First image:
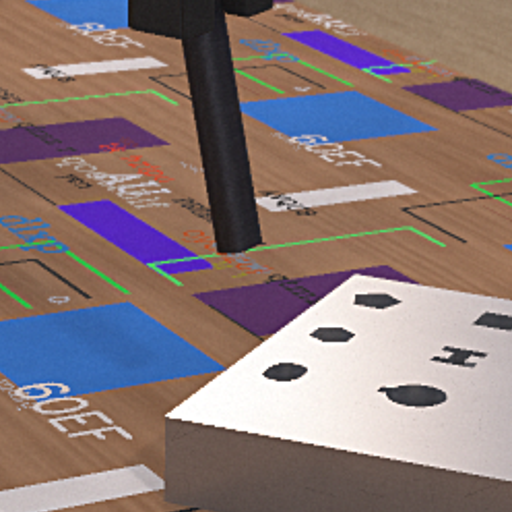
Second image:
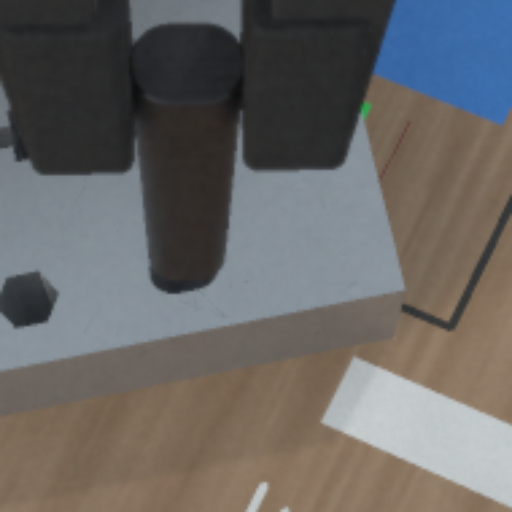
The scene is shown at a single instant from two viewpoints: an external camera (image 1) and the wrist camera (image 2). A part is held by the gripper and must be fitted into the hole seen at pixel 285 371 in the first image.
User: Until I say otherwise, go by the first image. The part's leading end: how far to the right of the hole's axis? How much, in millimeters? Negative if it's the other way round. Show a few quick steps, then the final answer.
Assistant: Tip at (239, 246), hole at (285, 371)
Gap along the axis ≈ 27.8 mm
Pushed straight in, it lands at (236, 363)
Its miss has a component of 48.6 px left
Scale that way ≈ 4.42 px/mm
Offset = 48.6 / 4.42 = 11.0 mm
=> -11.0

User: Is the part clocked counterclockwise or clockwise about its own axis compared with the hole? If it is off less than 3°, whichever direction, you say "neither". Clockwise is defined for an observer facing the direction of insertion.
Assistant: Clockwise

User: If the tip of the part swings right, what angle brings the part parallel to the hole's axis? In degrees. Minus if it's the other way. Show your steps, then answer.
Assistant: Tip at (239, 246)
30 mm back along its center line: (218, 116)
If it were straight, that would be at (243, 117)
The difference has a component of 25.1 px left
At about 4.55 px/mm, that's 25.1 / 4.55 = 5.5 mm
Its back end leans asin(5.5 / 30) = 11° that way, so its tip points right
=> -11

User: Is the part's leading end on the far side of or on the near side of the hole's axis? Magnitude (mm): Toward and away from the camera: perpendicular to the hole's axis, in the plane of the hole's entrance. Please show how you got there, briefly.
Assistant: The first image: tip at (239, 246), hole at (285, 371)
The second image: tip at (187, 253), hole at (183, 268)
Let g be the gap along the axis, d the offset away from the first image's camera, and s the offset to the right in the first image
s ≈ -11.0 mm
In the first image it looks 27.6 mm out along the axis: 0.94 g + 0.35 d = 27.6
In the second image it looks 0.8 mm across the axis (right is positive): -0.89 d - 0.46 s = 0.8
Solving: g = 27.6 mm, d = 4.8 mm
=> Far side, 4.8 mm

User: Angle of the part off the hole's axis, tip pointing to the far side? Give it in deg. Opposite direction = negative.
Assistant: -3

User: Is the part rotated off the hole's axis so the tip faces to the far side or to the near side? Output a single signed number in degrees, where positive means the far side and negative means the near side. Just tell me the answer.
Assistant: -3
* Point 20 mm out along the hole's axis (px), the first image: (287, 288)
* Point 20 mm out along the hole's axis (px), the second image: (175, 209)
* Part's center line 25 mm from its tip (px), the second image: (187, 195)
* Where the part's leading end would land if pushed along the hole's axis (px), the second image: (196, 331)

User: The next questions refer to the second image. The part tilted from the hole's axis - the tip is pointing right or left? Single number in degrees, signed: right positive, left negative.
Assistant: -2

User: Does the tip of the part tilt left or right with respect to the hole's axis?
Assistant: Left
